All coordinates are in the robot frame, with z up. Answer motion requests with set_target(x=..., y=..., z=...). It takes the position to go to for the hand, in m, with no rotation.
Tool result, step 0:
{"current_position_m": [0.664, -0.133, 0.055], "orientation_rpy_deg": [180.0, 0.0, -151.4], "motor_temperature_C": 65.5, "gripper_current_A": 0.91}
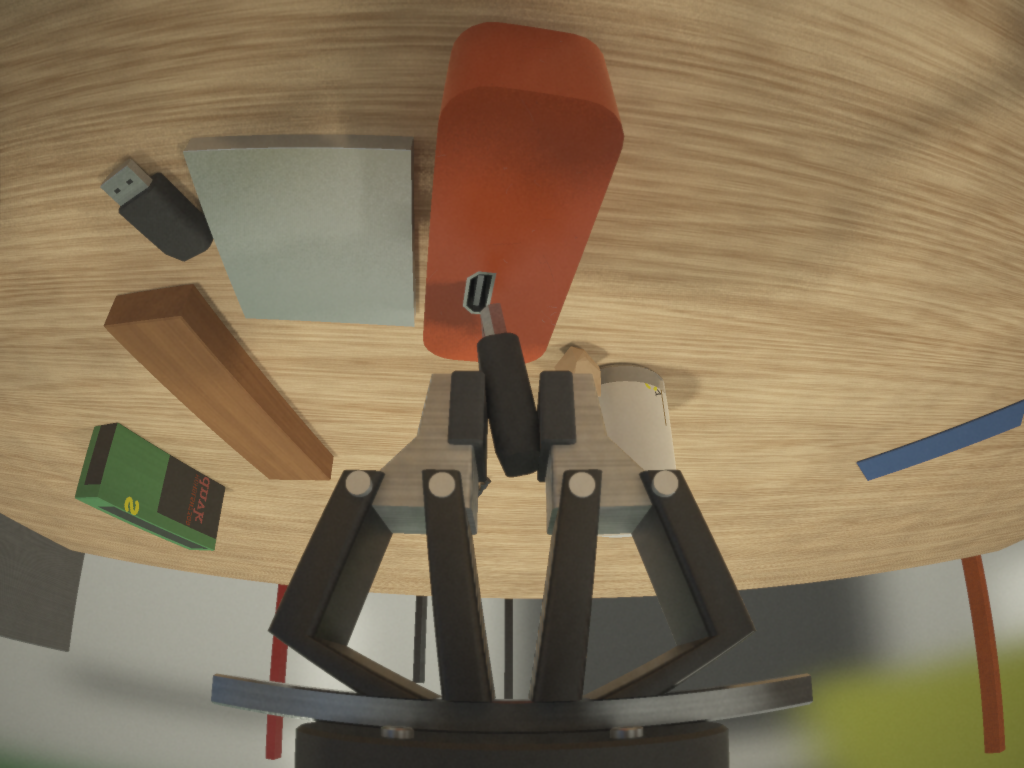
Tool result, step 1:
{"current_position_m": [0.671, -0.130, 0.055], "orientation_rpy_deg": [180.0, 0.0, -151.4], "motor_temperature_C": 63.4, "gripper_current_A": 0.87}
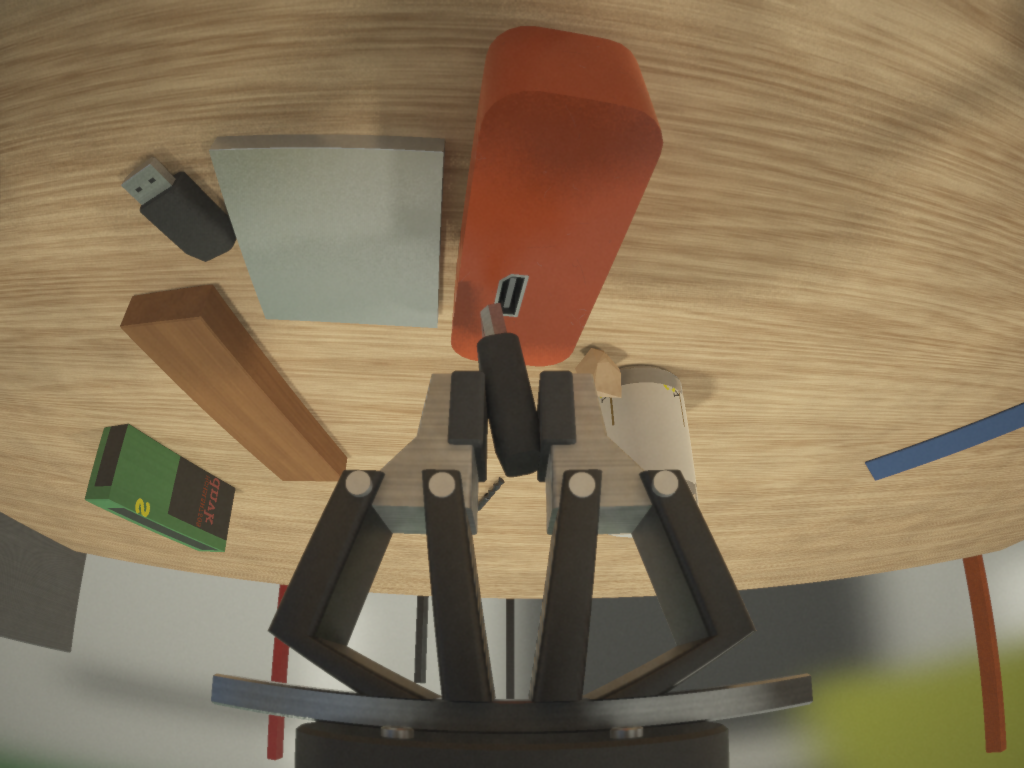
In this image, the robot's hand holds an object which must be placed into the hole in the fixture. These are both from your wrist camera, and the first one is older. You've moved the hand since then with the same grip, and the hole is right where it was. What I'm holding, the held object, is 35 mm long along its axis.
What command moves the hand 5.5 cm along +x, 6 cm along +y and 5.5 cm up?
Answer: set_target(x=0.726, y=-0.070, z=0.110)
